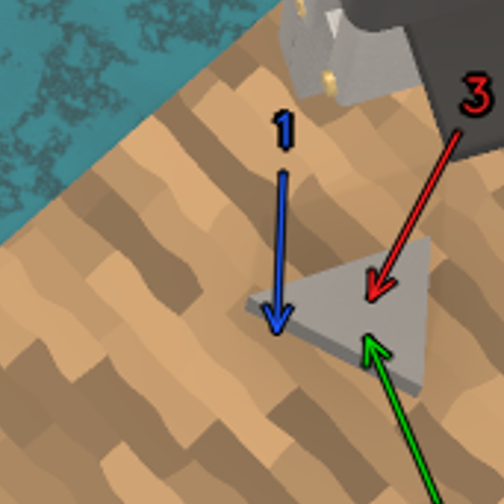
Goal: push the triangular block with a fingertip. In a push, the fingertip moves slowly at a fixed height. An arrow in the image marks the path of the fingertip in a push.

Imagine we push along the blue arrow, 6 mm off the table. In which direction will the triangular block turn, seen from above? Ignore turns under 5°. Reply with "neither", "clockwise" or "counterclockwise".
counterclockwise
